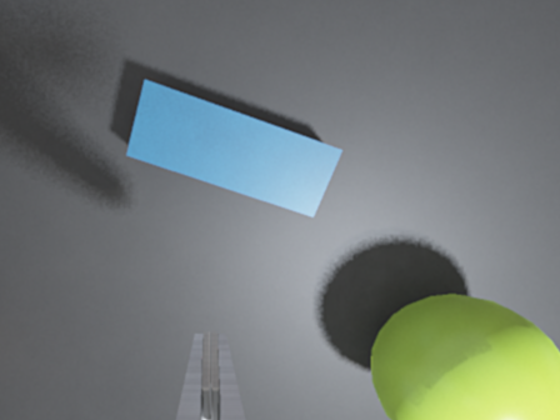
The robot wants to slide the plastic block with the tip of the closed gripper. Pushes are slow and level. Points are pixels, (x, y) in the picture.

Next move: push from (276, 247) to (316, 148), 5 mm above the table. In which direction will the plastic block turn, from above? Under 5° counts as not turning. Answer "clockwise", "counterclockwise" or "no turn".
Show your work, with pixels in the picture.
In the picture, it goes mostly up.
The center of mass is at (232, 151).
The push's line passes right of the center of mass.
Pushing up, right of the center of mass, turns it counterclockwise.
Answer: counterclockwise
